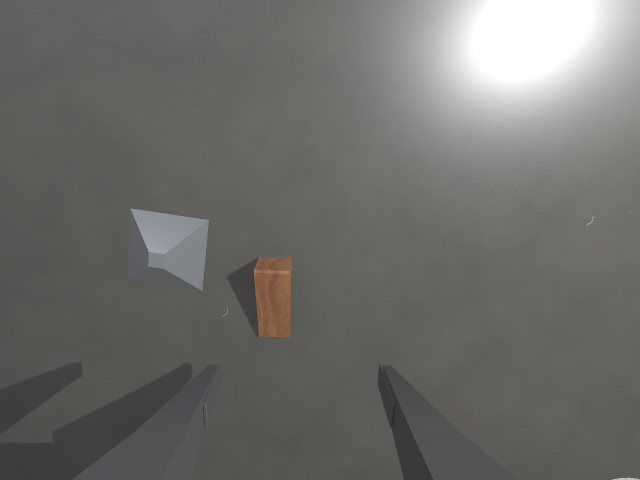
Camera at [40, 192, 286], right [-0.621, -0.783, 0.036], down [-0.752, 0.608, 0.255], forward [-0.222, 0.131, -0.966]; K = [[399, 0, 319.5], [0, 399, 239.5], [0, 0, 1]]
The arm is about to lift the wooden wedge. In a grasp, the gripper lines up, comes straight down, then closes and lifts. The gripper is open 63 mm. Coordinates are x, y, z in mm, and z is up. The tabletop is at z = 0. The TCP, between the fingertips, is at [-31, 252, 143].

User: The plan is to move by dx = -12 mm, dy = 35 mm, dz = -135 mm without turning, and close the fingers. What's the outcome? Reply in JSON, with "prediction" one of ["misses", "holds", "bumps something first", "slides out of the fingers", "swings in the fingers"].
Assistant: {"prediction": "holds"}
